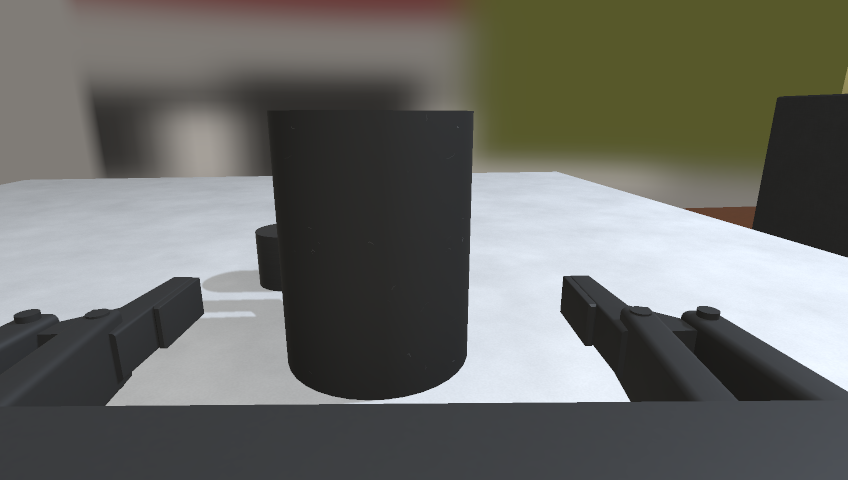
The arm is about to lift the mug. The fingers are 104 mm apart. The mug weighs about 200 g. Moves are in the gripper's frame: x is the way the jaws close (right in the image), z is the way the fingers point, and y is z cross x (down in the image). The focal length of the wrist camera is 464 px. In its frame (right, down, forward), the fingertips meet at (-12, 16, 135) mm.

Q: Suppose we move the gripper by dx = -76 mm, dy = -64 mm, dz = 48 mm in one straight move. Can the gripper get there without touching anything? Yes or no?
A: No

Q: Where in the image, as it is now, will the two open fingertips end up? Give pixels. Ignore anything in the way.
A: (23, 72) and (320, 73)

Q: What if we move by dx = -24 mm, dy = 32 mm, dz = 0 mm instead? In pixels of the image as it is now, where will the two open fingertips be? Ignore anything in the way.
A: (135, 392) and (474, 389)

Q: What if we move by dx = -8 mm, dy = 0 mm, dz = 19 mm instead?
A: (205, 273) and (520, 272)

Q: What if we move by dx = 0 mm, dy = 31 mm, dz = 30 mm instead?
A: (249, 344) and (530, 342)

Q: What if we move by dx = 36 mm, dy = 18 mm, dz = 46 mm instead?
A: (350, 293) and (612, 291)

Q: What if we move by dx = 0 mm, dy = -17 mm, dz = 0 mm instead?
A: (195, 237) and (565, 236)
